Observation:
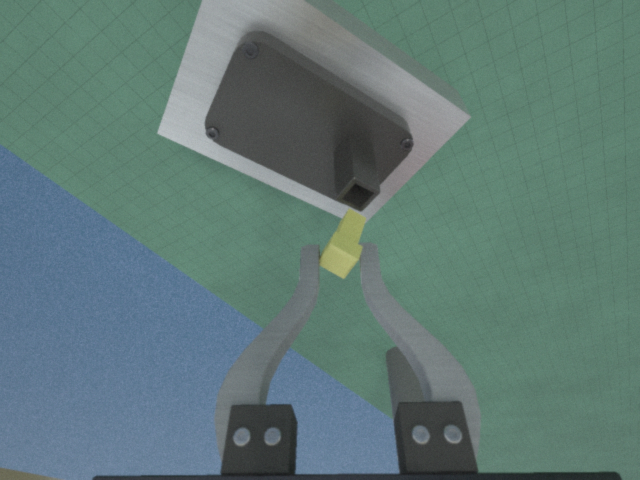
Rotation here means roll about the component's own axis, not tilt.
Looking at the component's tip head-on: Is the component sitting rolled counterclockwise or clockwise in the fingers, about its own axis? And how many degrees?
counterclockwise, 29°
